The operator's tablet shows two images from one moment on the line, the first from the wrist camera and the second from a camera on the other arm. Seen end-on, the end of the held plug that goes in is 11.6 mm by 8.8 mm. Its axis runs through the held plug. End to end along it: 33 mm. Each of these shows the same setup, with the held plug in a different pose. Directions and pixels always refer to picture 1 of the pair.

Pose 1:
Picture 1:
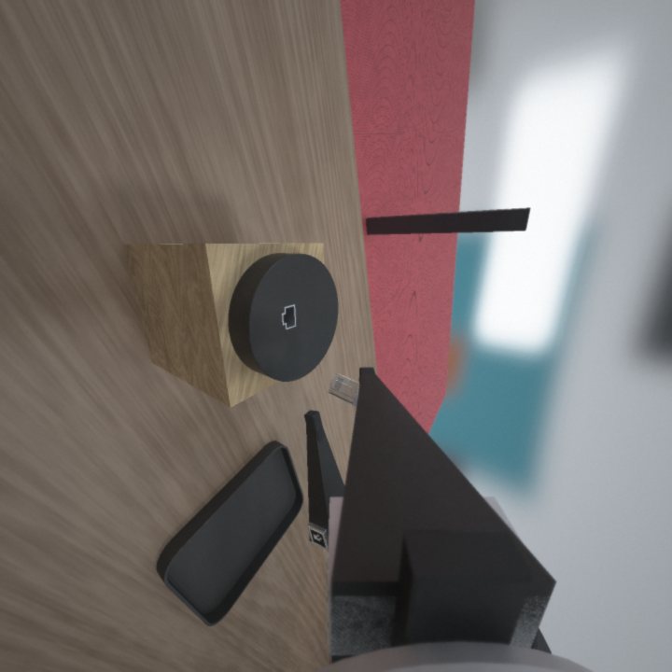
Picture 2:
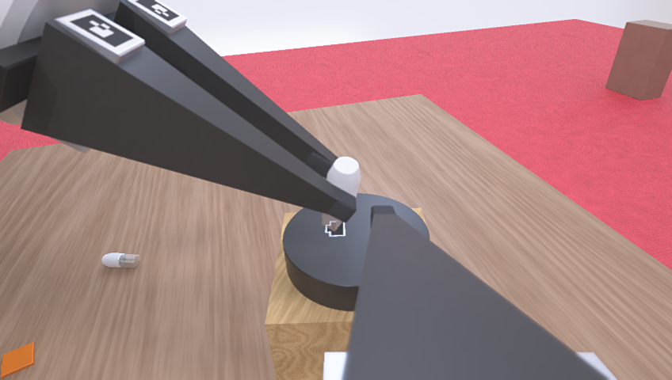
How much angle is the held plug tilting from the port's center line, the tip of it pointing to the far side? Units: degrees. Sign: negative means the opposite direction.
-15
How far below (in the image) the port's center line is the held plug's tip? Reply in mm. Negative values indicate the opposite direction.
29.9
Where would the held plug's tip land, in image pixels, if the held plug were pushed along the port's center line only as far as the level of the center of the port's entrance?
[293, 368]
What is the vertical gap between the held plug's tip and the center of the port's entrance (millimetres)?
31.2

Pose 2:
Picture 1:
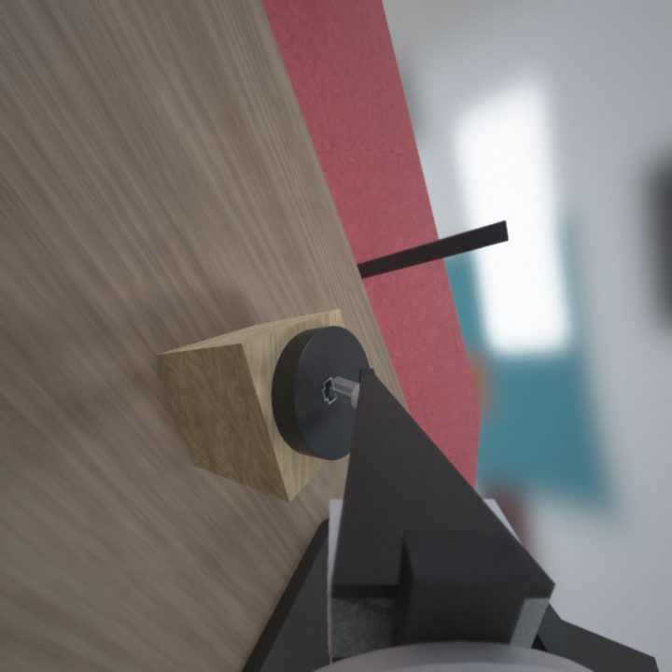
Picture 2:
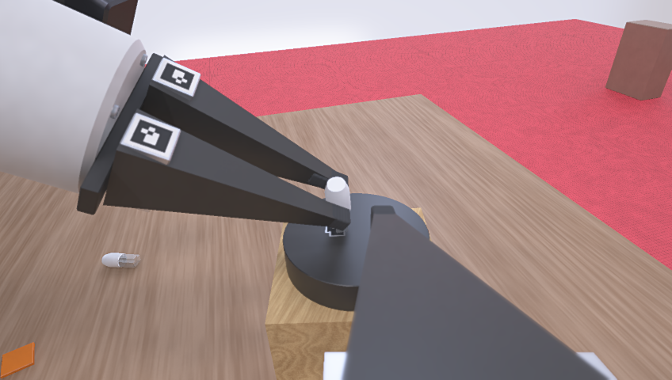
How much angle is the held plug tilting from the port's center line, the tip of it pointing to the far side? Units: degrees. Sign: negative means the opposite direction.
-5
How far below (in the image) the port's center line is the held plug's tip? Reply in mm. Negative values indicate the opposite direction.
-2.1
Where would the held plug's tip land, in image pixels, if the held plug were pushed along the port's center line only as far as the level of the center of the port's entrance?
[331, 387]
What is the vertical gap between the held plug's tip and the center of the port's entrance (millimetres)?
2.1
